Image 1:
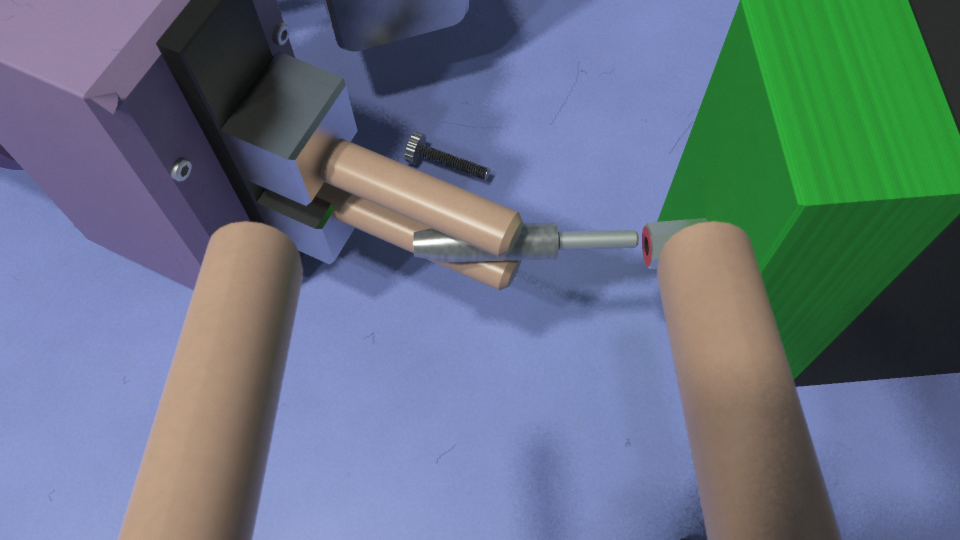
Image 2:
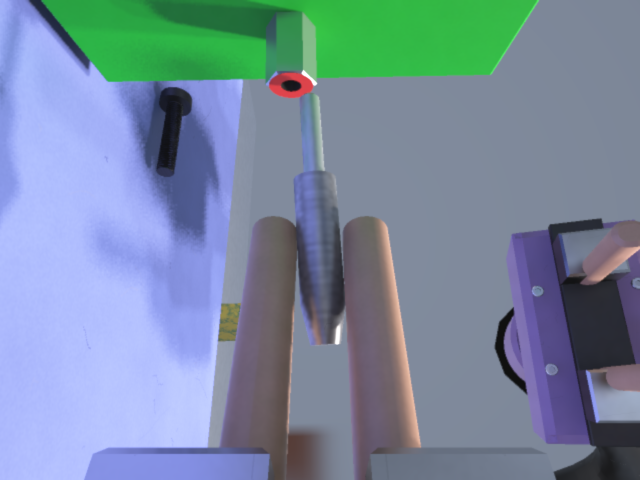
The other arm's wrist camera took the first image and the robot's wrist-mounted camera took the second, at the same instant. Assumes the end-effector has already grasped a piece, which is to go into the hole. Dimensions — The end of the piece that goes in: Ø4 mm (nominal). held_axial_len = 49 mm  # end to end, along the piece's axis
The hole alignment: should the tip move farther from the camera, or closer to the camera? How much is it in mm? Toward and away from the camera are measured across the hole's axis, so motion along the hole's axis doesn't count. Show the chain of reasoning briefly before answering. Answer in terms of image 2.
Image 2: tip at (309, 96), hole at (291, 85)
Image 1: tip at (637, 238), hole at (646, 246)
Let g be the gap along the axis, d the offset away from image 2's camera, and s the offset to the right in image 2
s ≈ 3.6 mm
In image 2 it looks 2.0 mm out along the axis: 0.85 g + 0.53 d - 0.01 s = 2.0
In image 1 it looks -1.8 mm across the axis (down is positive): 0.91 d - 0.41 s = -1.8
Solving: g = 2.6 mm, d = -0.4 mm
So: 0.4 mm farther

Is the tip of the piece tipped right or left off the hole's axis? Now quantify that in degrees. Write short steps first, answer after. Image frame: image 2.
Tip at (309, 96)
30 mm back along its center line: (318, 239)
If it were straight, that would be at (311, 241)
The difference has a component of 6.8 px right
At about 5.39 px/mm, that's 6.8 / 5.39 = 1.3 mm
Its rear end leans asin(1.3 / 30) = 2° that way, so its tip points left
So: 2° left

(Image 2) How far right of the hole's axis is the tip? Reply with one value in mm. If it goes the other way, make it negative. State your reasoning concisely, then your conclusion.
Tip at (309, 96), hole at (291, 85)
Gap along the axis ≈ 2.7 mm
Pushed straight in, it lands at (308, 84)
Its miss has a component of 17.7 px right
Scale that way ≈ 4.92 px/mm
Offset = 17.7 / 4.92 = 3.6 mm
So: +3.6

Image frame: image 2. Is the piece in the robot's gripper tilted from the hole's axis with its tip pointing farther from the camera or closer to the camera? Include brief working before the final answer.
Tip at (309, 96)
30 mm back along its center line: (318, 239)
If it were straight, that would be at (311, 241)
The difference has a component of 1.4 px closer to the camera
At about 1.22 px/mm, that's 1.4 / 1.22 = 1.1 mm
Its rear end leans asin(1.1 / 30) = 2° that way, so its tip points farther from the camera
So: farther
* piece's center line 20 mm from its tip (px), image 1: (546, 241)
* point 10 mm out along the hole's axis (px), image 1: (602, 249)
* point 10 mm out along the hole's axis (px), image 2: (291, 130)
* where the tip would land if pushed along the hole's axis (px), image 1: (649, 237)

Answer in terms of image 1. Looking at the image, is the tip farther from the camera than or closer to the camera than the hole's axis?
closer
